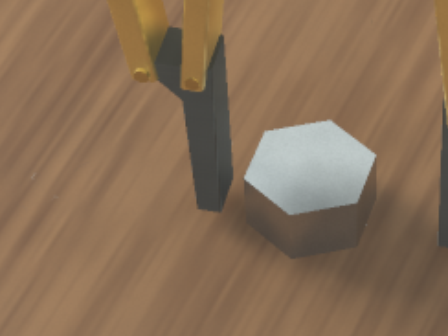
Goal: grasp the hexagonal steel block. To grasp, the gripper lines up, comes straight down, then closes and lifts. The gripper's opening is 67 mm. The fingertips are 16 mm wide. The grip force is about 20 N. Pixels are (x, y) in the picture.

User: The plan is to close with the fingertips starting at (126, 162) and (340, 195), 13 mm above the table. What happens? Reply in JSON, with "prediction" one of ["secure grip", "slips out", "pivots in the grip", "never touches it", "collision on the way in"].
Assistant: {"prediction": "collision on the way in"}
